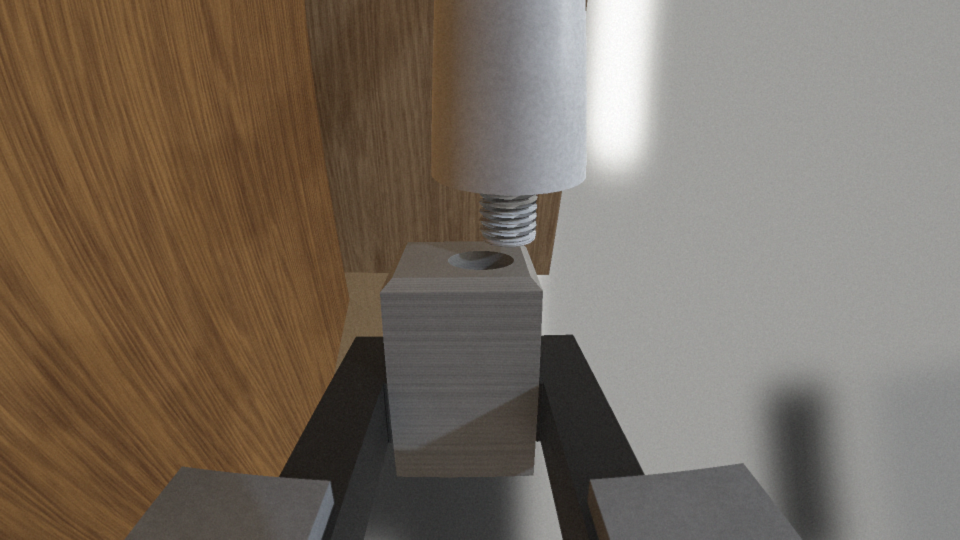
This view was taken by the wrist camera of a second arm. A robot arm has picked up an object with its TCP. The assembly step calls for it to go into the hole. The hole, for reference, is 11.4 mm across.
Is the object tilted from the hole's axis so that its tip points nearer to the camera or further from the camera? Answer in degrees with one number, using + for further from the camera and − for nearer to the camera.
9
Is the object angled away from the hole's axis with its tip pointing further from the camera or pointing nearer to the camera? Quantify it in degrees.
9° further
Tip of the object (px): x=507, y=236
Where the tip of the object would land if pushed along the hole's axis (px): x=507, y=257
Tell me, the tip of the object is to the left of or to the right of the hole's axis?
Right
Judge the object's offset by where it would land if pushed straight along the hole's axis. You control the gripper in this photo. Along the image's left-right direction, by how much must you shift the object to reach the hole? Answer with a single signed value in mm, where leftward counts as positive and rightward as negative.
+4.6 mm
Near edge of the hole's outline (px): x=480, y=269
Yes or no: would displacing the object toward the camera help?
Yes
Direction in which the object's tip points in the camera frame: [0.01, 0.90, 0.45]
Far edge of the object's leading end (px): x=507, y=226
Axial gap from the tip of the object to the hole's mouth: 3.7 mm
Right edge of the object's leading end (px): x=535, y=236
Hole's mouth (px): x=480, y=259
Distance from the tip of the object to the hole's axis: 4.9 mm
